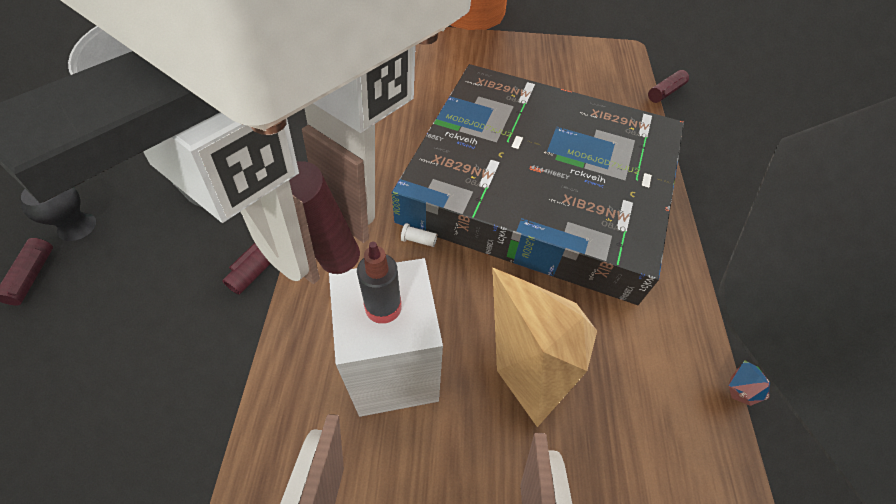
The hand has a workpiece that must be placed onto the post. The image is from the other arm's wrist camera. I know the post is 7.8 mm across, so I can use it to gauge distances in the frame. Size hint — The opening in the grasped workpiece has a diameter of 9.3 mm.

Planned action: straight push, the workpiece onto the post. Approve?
No. Tilt the workpiece's top 7° right and 5° to the far side, pivoting on its bottom. Shift the workpiece 10.4 mm right and 6.3 mm to the far side. Then push it straight on.
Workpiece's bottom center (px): (339, 255)
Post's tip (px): (372, 244)
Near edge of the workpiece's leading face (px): (343, 273)
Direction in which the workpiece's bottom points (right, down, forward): [0.06, 0.45, 0.89]
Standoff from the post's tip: 6.9 mm
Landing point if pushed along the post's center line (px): (343, 268)
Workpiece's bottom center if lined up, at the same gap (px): (370, 231)
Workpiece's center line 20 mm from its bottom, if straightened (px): (327, 213)
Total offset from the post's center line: 12.1 mm
